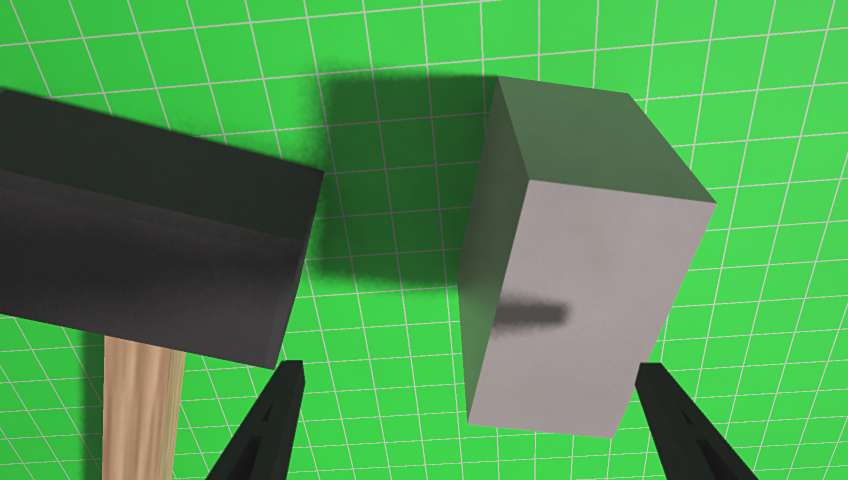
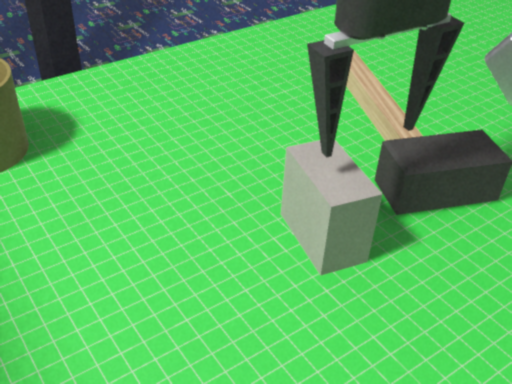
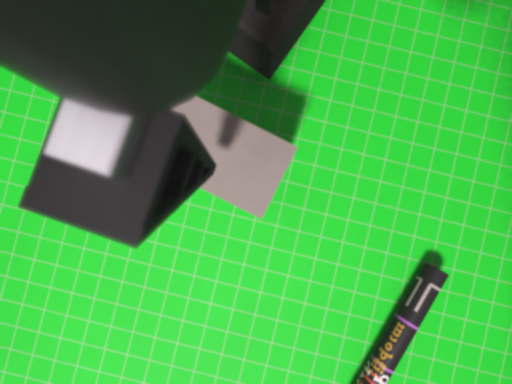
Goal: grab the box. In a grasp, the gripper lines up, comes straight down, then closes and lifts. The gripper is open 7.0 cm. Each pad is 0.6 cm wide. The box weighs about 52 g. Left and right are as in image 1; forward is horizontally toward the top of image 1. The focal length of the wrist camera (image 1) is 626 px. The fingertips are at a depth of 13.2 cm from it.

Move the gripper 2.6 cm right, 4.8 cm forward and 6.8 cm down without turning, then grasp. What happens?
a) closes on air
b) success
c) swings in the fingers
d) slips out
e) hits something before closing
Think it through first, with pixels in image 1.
Open fingertips: [427, 50] and [696, 52]
Their height above the table: 2.0 cm
Way in: clear.
Between the pads: nothing. They close 1.0 cm to the side of it.
Answer: a

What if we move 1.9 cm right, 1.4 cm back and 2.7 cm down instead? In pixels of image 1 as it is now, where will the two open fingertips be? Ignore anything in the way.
[399, 337] and [669, 338]

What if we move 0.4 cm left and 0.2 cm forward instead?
[285, 365] and [621, 367]

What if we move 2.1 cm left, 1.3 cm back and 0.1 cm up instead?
[212, 420] and [531, 422]

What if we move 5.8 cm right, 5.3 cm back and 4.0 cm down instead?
[530, 406] and [756, 407]

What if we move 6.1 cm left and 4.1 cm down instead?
[101, 260] and [364, 261]
